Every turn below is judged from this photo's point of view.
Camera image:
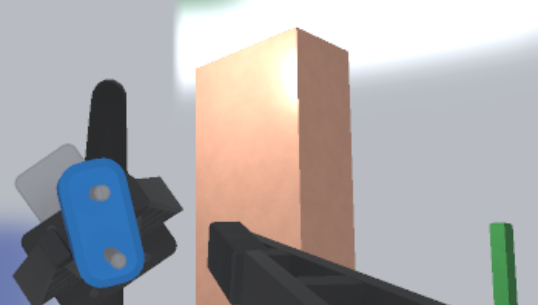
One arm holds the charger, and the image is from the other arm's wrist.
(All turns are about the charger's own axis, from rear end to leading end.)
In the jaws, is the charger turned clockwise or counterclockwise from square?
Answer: Clockwise
